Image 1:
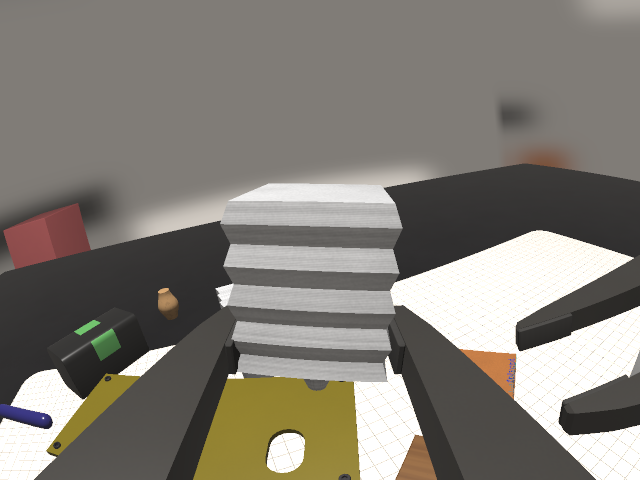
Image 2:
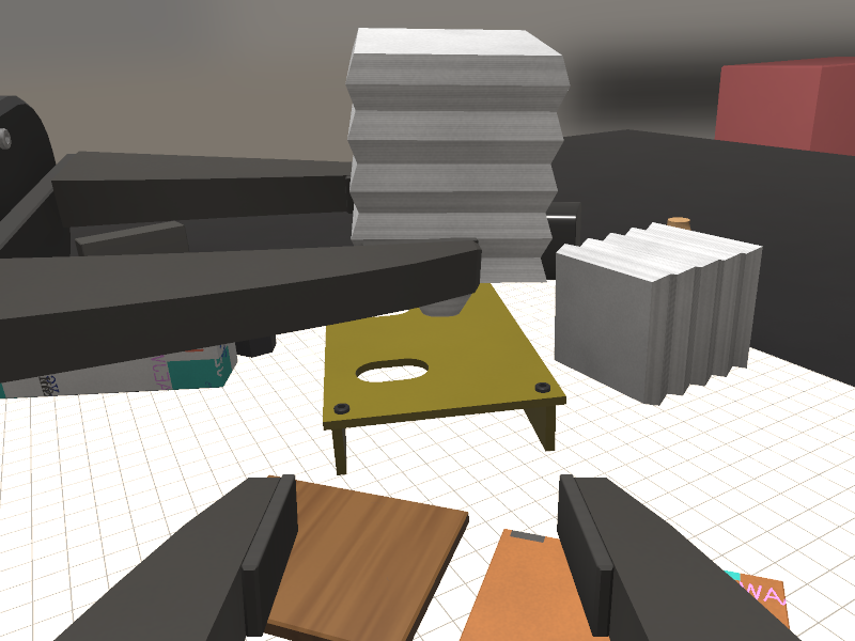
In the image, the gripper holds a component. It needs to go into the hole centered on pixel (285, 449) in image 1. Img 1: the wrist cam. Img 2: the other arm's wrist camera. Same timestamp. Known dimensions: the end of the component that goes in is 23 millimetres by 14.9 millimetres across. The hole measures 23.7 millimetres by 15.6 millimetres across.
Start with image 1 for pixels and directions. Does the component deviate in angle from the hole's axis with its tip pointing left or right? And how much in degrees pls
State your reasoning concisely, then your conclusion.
Tip at [317, 381]
50 mm back along its center line: [317, 261]
If it were straight, that would be at [295, 265]
The difference has a component of 23.4 px right
At about 3.05 px/mm, that's 23.4 / 3.05 = 7.7 mm
Its tail end leans asin(7.7 / 50) = 9° that way, so its tip points left
So: Left, 9°

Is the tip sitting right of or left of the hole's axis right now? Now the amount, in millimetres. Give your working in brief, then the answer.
Tip at [317, 381], hole at [285, 449]
Gap along the axis ≈ 25.1 mm
Pushed straight in, it lands at [325, 422]
Its miss has a component of 46.4 px right
Scale that way ≈ 2.39 px/mm
Offset = 46.4 / 2.39 = 19.4 mm
So: Right, 19.4 mm

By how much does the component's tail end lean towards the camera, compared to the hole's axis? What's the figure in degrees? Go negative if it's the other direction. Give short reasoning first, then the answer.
Tip at [317, 381]
50 mm back along its center line: [317, 261]
If it were straight, that would be at [295, 265]
The difference has a component of 0.9 px away from the camera
At about 1.18 px/mm, that's 0.9 / 1.18 = 0.8 mm
Its tail end leans asin(0.8 / 50) = 1° that way, so its tip points towards the camera
So: -1

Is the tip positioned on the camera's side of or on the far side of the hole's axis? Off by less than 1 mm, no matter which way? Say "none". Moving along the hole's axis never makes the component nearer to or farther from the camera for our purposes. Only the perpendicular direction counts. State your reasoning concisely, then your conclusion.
Image 1: tip at [317, 381], hole at [285, 449]
Image 2: tip at [440, 310], hole at [392, 369]
Let g be the gap along the axis, d the offset away from image 1's camera, and s the offset to the right in image 1
s ≈ 19.4 mm
In image 1 it looks 21.9 mm out along the axis: 0.63 g + 0.78 d - 0.08 s = 21.9
In image 2 it looks 16.0 mm out along the axis: 0.9 g + 0.13 d - 0.41 s = 16.0
Solving: g = 25.2 mm, d = 9.7 mm
So: Far side

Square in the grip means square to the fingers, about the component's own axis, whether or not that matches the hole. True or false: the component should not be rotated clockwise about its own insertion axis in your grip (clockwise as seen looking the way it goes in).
True

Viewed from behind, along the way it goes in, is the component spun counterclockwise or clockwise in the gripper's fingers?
clockwise

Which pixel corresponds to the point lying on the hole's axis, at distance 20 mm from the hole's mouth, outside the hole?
[274, 419]

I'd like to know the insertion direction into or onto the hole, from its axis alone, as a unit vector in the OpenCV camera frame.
[0.15, 0.95, 0.28]

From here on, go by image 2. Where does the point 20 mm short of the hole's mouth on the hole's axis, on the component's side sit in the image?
[387, 312]

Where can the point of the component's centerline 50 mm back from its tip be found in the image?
[446, 137]

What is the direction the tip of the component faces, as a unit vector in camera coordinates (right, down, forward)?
[-0.02, 0.87, 0.49]

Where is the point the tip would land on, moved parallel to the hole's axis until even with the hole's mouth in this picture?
[444, 387]

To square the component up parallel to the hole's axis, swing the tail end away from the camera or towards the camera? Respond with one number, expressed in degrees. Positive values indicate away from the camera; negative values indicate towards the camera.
8

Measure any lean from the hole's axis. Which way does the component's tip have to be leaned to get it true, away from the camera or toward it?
Toward
